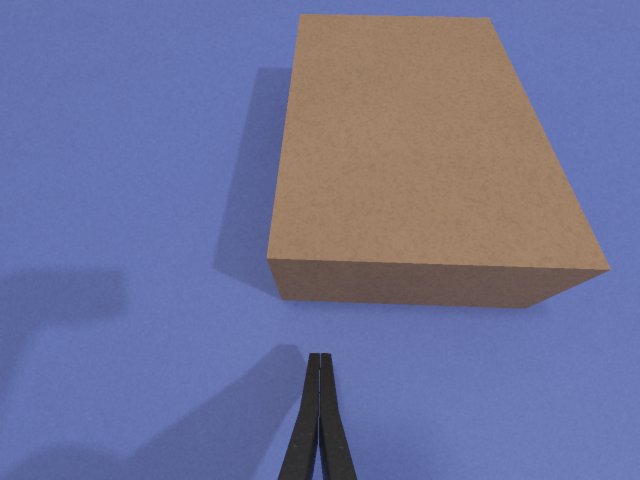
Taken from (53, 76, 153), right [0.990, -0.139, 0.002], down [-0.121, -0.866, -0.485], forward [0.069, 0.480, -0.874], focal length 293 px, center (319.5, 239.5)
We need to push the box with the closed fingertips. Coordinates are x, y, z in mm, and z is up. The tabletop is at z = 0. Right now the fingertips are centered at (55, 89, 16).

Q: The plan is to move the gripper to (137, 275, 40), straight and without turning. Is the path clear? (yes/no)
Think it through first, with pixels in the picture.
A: Path of the gripper's tip: (319, 369) to (401, 53)
Height above the table: 16 mm to 40 mm
After 31 mm, a finger hits the box at (347, 284).
Answer: no
